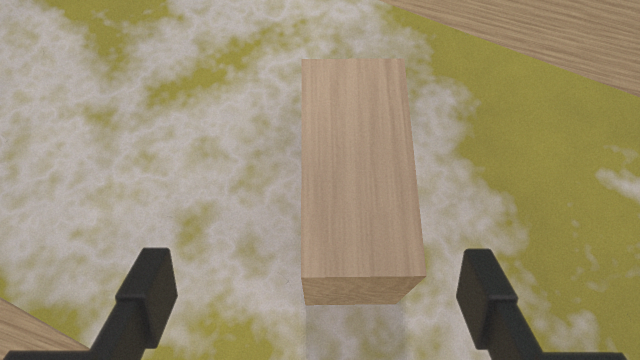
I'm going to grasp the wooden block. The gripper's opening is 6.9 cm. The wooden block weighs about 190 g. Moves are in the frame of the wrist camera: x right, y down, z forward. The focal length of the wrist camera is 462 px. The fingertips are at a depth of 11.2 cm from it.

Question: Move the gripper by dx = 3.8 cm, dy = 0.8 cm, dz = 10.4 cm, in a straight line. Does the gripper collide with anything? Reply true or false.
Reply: true

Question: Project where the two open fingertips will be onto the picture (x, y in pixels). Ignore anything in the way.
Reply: [326, 244] and [473, 245]

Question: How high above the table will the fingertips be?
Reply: 3.0 cm
